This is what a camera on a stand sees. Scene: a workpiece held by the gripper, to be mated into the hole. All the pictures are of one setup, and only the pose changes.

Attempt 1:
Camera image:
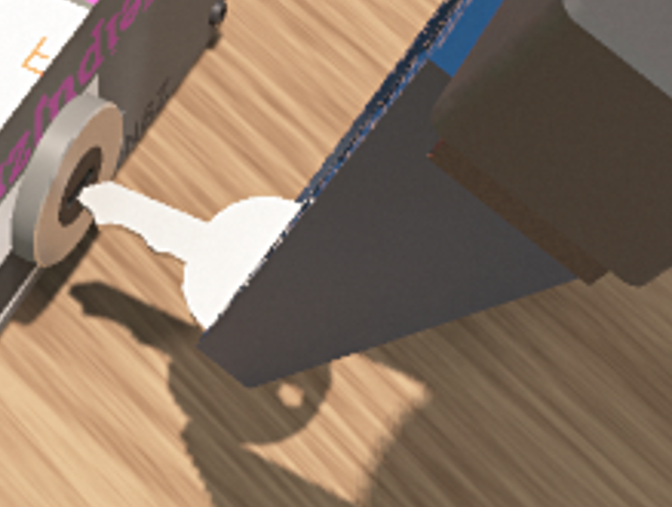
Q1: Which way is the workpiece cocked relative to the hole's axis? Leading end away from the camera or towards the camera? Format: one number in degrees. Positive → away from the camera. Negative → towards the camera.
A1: +3

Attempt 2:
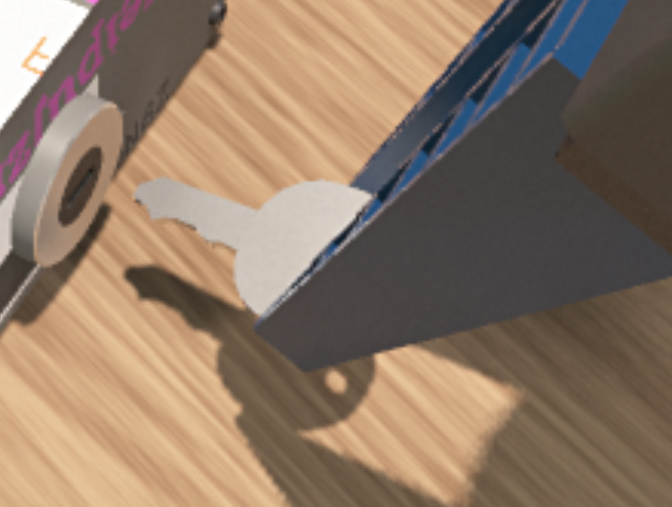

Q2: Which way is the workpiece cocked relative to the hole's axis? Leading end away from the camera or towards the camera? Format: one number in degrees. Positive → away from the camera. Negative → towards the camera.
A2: +11

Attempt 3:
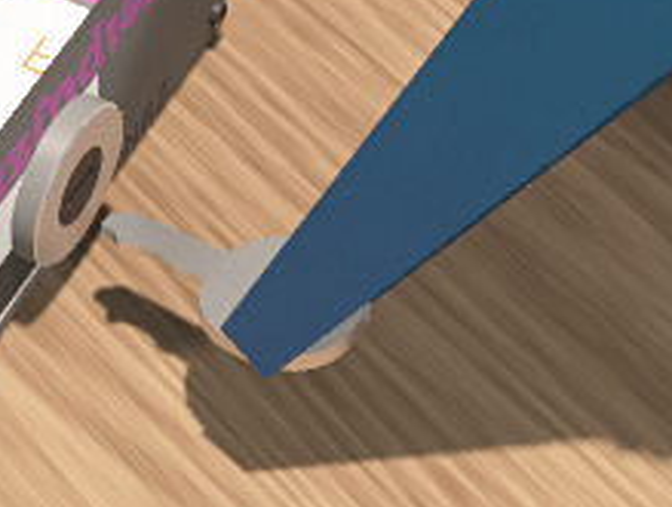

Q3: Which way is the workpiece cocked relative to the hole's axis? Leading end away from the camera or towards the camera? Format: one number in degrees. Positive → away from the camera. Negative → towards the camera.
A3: +9

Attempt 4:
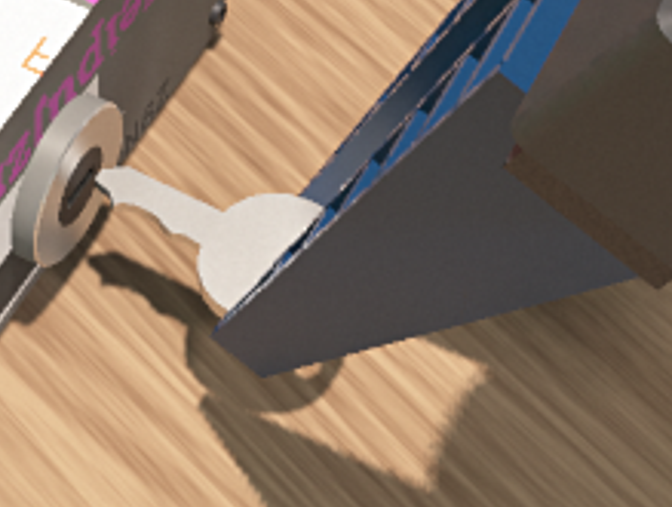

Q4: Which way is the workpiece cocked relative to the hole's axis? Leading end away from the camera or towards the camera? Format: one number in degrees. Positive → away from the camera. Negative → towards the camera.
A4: 0

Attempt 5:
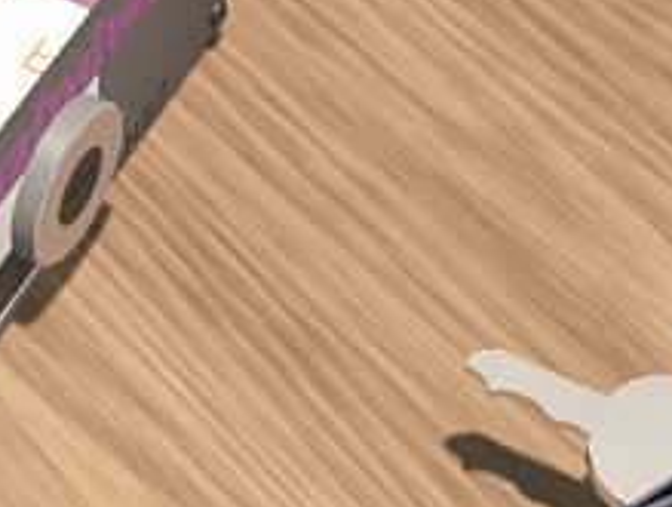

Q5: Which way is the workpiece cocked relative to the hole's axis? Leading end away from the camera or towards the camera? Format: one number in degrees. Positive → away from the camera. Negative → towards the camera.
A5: 0

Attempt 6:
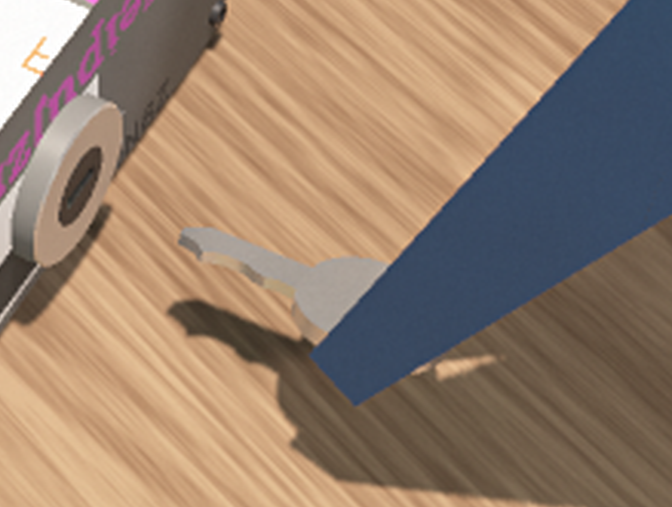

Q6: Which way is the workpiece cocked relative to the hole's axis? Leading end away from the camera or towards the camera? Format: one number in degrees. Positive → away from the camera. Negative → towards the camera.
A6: -1
